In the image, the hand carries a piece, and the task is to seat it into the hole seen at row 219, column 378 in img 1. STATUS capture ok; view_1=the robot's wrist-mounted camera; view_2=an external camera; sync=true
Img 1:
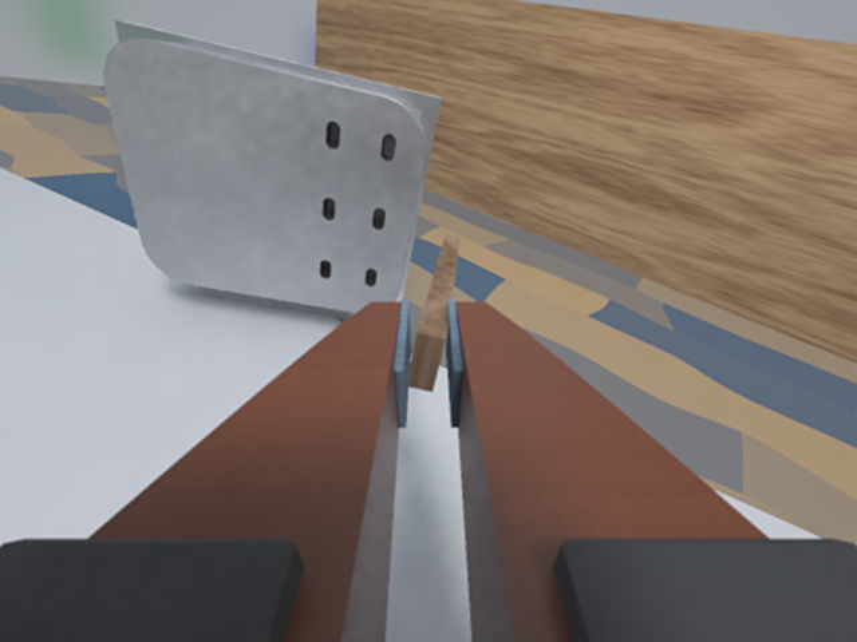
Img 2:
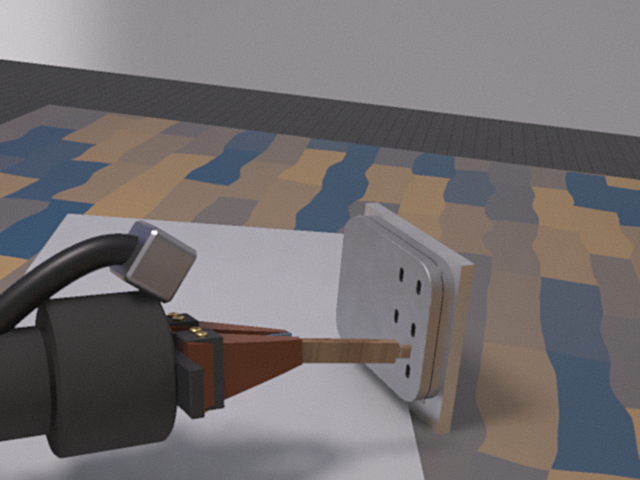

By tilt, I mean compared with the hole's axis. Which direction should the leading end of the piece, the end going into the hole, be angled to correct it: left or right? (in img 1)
left
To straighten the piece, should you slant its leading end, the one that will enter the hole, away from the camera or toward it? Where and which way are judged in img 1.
toward
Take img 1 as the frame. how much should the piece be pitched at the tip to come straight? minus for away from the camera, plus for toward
+5°
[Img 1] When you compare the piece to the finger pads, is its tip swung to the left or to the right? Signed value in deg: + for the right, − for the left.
7
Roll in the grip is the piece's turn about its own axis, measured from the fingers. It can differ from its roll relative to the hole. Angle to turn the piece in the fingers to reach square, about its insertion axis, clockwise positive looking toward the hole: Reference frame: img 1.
-11°
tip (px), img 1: x=450, y=245
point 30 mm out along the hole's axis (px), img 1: x=367, y=252
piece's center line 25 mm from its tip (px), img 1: x=445, y=271
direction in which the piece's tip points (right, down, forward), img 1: [0.11, -0.46, 0.88]
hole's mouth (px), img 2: x=413, y=330
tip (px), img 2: x=409, y=351
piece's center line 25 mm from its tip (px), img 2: x=362, y=351
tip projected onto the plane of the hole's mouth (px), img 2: x=439, y=347
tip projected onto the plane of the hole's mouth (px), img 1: x=448, y=227
